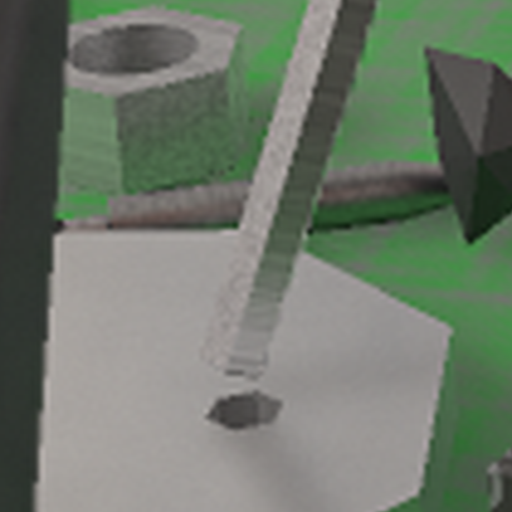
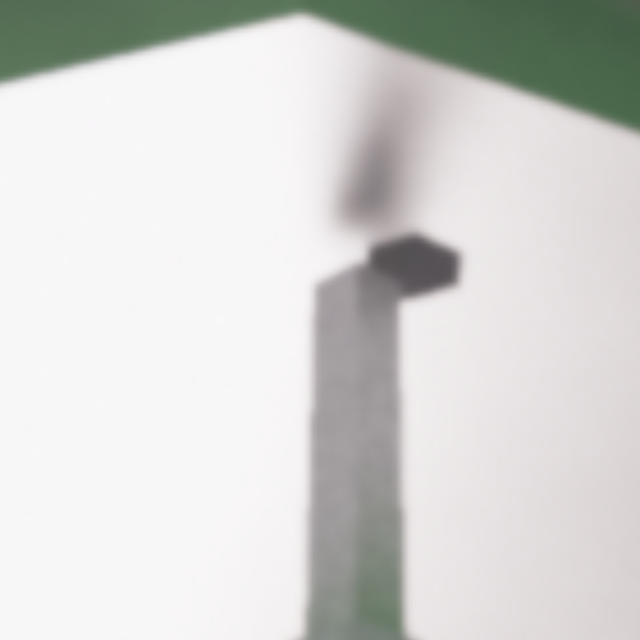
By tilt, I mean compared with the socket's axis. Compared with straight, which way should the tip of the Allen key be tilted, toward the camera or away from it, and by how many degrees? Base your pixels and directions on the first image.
Away from the camera, 5.0°
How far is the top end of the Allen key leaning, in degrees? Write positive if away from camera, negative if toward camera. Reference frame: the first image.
+5.0°
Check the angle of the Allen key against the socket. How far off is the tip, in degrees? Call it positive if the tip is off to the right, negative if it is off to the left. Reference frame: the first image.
-21.5°
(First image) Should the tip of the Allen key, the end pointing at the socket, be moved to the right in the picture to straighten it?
Yes
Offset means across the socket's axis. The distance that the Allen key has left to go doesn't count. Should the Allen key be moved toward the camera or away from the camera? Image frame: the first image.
toward the camera
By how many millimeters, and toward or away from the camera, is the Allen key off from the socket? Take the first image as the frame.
4 mm away from the camera.
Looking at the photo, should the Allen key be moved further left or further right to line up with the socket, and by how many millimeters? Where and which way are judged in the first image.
Further right, 1 mm
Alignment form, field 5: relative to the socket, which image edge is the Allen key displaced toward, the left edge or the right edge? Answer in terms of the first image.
Left edge
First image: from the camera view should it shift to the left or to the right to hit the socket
to the right
